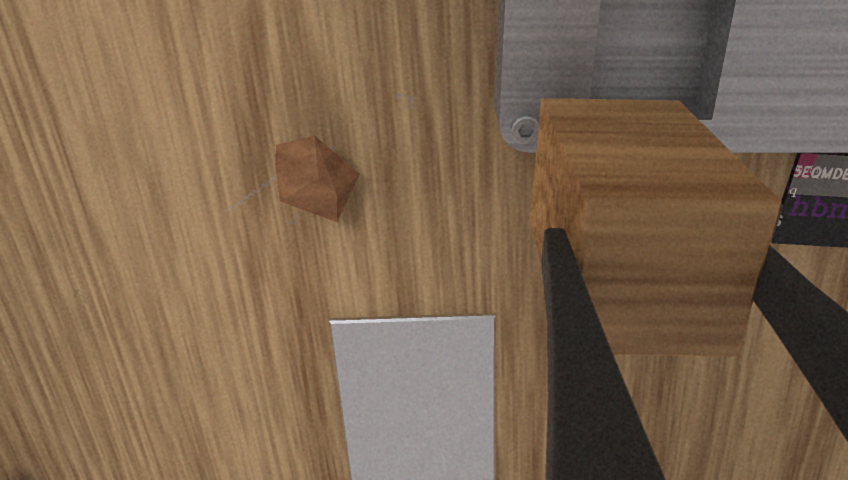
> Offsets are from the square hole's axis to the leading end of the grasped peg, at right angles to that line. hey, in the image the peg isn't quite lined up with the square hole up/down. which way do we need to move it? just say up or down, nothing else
up
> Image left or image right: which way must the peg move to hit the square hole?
Image right
